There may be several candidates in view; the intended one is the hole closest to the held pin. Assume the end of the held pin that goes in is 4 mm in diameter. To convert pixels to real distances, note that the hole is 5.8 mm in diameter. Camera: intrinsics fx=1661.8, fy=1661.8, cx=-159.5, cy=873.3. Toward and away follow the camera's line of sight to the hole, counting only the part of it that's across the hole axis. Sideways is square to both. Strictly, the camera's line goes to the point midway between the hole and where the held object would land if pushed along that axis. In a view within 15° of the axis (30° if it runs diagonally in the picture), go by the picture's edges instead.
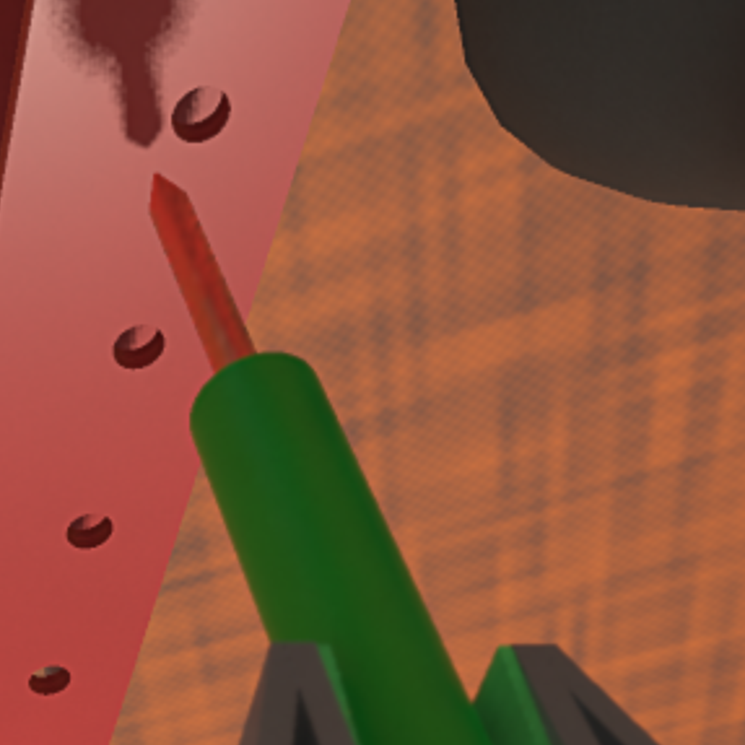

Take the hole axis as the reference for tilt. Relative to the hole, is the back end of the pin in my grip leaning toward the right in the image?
Yes

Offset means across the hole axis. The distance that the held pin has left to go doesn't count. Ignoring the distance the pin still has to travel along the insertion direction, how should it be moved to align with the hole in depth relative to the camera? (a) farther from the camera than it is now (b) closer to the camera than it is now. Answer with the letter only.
b

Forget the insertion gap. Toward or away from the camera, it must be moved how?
Toward the camera

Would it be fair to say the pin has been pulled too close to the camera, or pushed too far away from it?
pushed

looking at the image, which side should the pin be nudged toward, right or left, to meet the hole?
right
